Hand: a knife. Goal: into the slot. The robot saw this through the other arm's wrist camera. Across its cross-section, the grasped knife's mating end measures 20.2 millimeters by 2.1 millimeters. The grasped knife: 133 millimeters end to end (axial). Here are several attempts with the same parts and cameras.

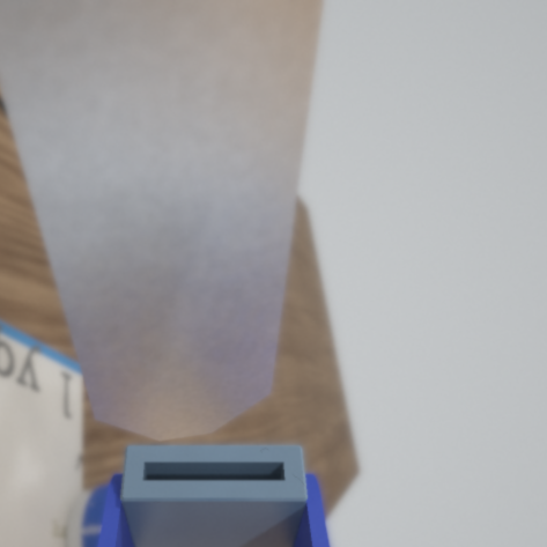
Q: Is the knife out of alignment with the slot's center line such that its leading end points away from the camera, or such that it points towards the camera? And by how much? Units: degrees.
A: 0°
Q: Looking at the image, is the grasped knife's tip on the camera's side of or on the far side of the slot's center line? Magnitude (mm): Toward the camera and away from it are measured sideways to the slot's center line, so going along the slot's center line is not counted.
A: 3.8 mm to the camera's side
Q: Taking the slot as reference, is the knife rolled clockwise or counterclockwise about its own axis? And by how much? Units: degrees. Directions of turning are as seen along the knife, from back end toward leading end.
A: 10° counterclockwise
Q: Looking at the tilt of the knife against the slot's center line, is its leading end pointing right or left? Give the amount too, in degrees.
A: 0°

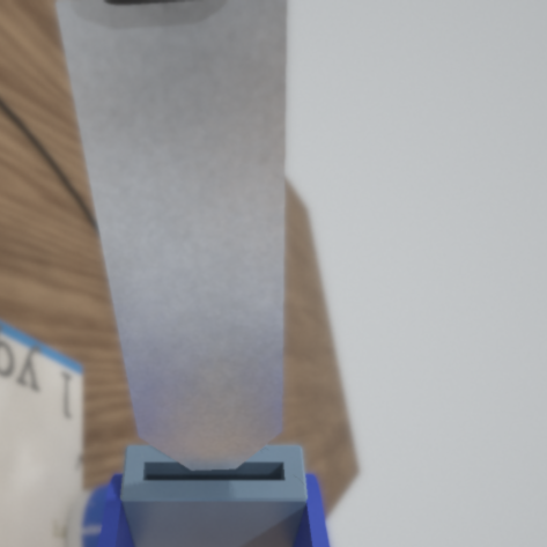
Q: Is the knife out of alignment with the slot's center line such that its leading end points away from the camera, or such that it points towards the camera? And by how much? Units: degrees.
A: 14° towards
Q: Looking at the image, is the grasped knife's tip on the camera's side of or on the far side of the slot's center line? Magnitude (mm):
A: 0.0 mm
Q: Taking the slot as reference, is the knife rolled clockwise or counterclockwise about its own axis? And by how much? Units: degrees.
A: 0°
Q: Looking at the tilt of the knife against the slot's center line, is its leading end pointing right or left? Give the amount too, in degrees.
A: 3° right

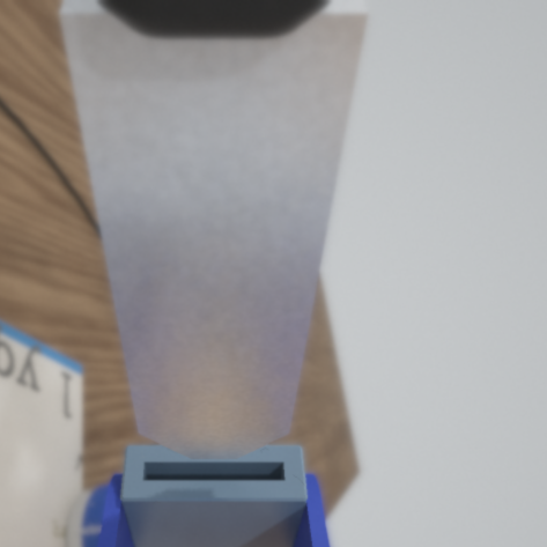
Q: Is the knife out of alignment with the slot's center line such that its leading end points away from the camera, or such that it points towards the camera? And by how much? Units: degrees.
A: 0°
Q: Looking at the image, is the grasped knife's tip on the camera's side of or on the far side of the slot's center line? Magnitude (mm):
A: 0.0 mm
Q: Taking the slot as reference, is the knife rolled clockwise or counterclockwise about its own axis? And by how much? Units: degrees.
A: 0°
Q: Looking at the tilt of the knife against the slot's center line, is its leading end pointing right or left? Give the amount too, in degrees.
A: 0°

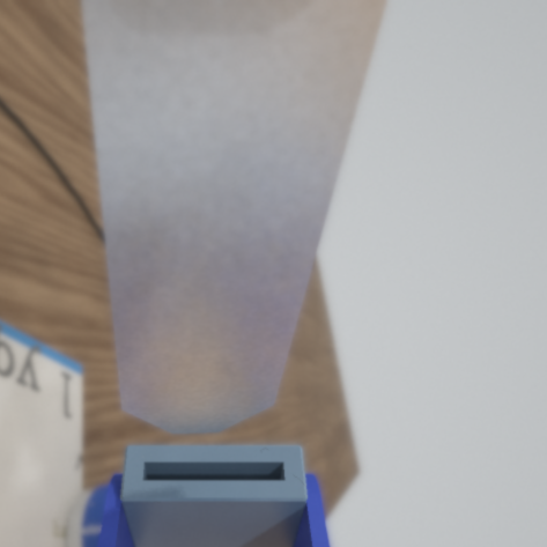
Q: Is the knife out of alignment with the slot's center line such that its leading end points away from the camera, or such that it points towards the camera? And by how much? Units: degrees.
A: 2° away
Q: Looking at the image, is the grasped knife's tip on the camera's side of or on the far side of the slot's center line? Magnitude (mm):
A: 2.4 mm to the far side
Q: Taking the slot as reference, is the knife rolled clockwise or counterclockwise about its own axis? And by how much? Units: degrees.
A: 4° counterclockwise
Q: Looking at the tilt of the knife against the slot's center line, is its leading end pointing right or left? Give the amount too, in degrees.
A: 4° left

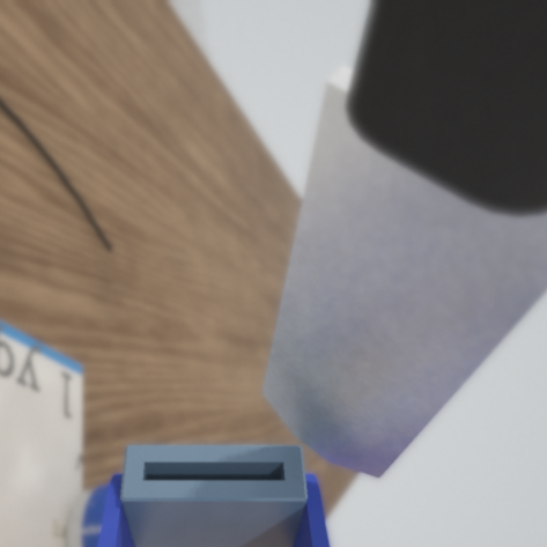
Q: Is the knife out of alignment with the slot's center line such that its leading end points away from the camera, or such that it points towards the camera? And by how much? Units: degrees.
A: 10° away
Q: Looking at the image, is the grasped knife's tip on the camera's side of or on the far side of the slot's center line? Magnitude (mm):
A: 6.2 mm to the far side
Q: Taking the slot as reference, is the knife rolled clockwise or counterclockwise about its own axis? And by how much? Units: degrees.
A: 39° clockwise
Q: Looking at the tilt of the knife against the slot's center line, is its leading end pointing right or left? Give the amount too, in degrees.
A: 3° left

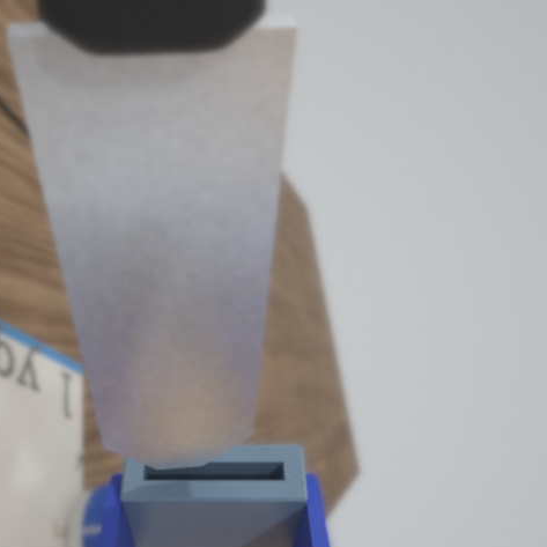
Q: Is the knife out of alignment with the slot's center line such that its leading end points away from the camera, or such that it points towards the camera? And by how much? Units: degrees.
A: 2° towards
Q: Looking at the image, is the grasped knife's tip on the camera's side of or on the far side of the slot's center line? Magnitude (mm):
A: 0.1 mm to the camera's side
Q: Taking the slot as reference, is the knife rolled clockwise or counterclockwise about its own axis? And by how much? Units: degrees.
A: 6° counterclockwise
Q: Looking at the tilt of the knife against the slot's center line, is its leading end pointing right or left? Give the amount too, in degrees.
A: 1° left
